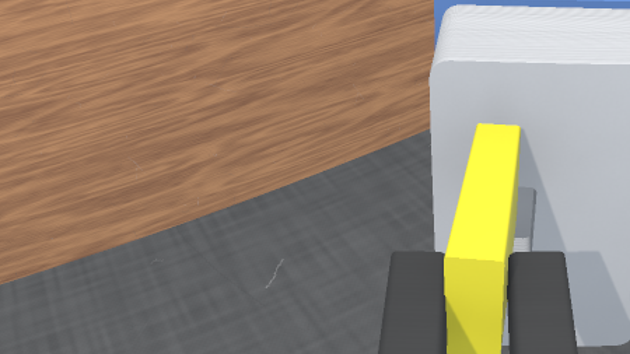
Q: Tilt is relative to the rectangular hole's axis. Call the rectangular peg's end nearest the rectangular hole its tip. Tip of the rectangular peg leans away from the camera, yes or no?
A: Yes
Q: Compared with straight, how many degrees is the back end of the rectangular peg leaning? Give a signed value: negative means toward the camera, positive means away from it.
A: -4°
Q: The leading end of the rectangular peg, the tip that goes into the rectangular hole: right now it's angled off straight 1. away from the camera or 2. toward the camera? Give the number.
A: 1
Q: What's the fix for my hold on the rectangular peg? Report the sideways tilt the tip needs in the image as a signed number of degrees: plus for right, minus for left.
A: -4°
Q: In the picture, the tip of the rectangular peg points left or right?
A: right
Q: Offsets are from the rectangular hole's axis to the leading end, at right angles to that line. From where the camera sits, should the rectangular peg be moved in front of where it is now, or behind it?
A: behind
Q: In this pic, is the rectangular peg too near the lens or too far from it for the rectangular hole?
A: Too near
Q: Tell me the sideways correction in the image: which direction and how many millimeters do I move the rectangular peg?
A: Right, 3.4 mm
